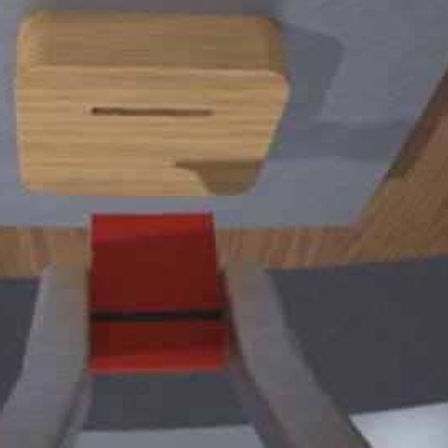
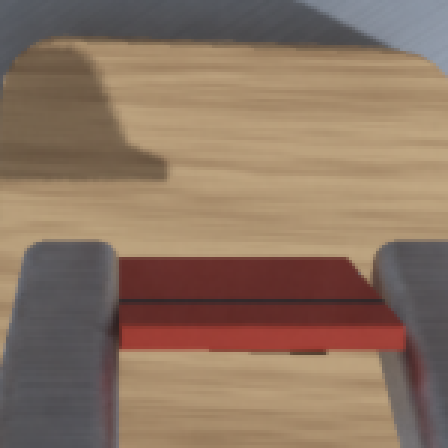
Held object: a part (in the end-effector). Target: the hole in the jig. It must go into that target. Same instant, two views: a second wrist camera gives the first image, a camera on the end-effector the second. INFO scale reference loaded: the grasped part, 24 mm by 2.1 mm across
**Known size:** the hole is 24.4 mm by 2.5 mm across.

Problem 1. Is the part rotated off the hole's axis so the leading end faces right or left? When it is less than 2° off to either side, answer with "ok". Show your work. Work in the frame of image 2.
Leading end at (233, 267)
30 mm back along its center line: (260, 332)
If it were straight, that would be at (260, 332)
The difference has a component of 0.0 px right
At about 11.72 px/mm, that's 0.0 / 11.72 = 0.0 mm
Its rear end leans asin(0.0 / 30) = 0° that way
Answer: ok

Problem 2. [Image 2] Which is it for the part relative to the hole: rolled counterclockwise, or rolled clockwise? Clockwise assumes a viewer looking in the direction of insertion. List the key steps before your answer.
Across its leading end, its midline runs from (119, 267) to (348, 267)
Matched to the hole, that would run from (119, 263) to (348, 271)
So it's rolled about 2° counterclockwise
Answer: counterclockwise

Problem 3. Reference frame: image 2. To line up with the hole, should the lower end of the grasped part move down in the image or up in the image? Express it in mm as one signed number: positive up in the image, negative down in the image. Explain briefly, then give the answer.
Leading end at (233, 267), hole at (221, 340)
Gap along the axis ≈ 17.2 mm
Pushed straight in, it lands at (222, 240)
Its miss has a component of 100.6 px up in the image
Scale that way ≈ 8.93 px/mm
Offset = 100.6 / 8.93 = 11.3 mm
Answer: -11.3
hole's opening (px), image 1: (153, 112)
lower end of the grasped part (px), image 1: (152, 215)
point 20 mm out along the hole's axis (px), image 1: (158, 200)
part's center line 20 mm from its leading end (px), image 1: (156, 309)
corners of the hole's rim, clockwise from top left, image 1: (92, 107), (214, 109), (212, 117), (91, 115)
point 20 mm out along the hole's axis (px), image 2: (234, 386)
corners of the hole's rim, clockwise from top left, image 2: (115, 325), (327, 333), (326, 356), (114, 348)
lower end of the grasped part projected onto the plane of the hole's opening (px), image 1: (148, 144)
